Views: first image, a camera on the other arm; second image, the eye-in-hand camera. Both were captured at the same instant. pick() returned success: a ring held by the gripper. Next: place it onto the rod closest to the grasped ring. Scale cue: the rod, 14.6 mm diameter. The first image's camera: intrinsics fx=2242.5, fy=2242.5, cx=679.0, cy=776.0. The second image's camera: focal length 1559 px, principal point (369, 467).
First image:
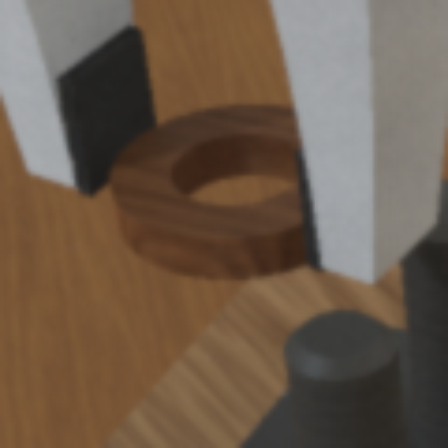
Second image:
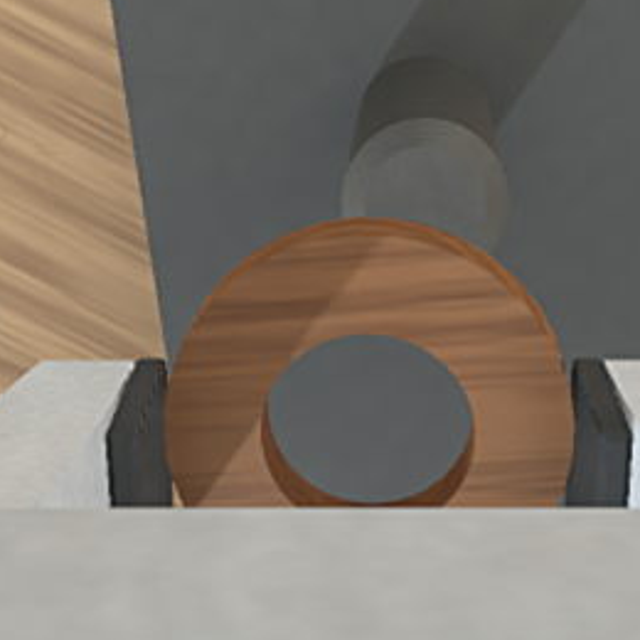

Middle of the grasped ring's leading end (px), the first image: (244, 210)
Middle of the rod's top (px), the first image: (339, 333)
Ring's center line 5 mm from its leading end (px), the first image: (238, 173)
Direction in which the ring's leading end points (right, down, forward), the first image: [0.00, 0.69, 0.72]
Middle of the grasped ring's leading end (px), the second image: (370, 409)
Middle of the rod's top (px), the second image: (425, 208)
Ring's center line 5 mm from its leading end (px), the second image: (368, 433)
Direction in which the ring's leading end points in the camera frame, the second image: [0.04, -0.39, 0.92]
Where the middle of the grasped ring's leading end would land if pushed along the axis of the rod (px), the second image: (377, 320)
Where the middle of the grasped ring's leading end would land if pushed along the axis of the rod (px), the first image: (268, 367)

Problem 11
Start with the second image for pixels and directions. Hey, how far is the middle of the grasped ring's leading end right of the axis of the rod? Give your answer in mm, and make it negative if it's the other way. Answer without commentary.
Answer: -3.8

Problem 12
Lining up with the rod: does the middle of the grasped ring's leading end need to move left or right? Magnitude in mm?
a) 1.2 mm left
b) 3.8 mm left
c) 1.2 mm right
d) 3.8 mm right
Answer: d

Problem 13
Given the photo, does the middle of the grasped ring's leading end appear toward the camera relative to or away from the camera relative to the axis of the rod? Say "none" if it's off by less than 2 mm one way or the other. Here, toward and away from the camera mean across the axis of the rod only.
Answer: Away

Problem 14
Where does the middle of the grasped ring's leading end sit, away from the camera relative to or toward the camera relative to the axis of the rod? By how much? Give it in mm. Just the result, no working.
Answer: Away, 10.2 mm
